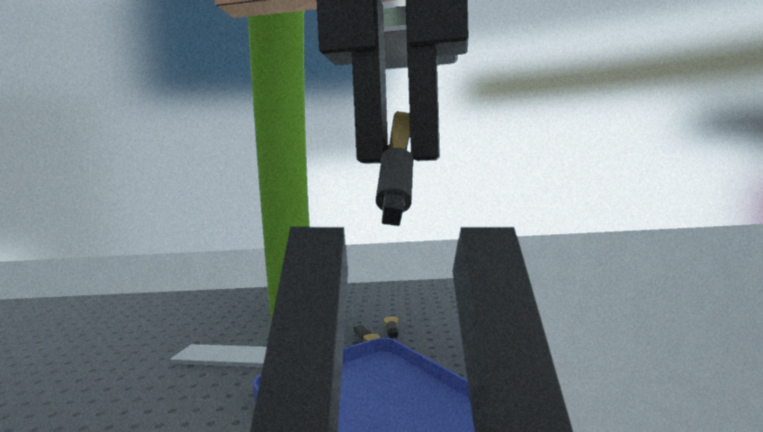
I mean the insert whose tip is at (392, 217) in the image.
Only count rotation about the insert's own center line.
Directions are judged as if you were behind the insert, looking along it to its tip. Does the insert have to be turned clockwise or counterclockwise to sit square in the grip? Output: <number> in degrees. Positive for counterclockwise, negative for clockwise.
-14
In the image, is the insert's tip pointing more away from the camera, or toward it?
toward
